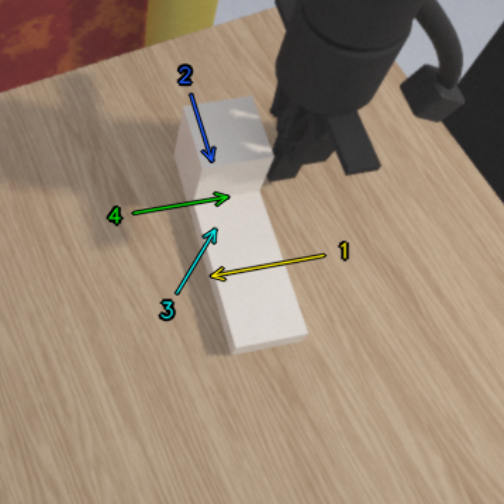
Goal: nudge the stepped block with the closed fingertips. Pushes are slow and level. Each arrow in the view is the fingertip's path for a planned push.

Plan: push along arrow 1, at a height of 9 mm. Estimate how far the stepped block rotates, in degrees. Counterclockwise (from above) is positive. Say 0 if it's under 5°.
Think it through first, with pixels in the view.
The push goes from [324, 255] to [212, 276].
In the view, it goes mostly left.
The center of mass is at [229, 197]. Projected to the push's height, it's at [226, 206].
The push's line passes below the center of mass.
Pushing left, below the center of mass, turns it clockwise.
Answer: -38
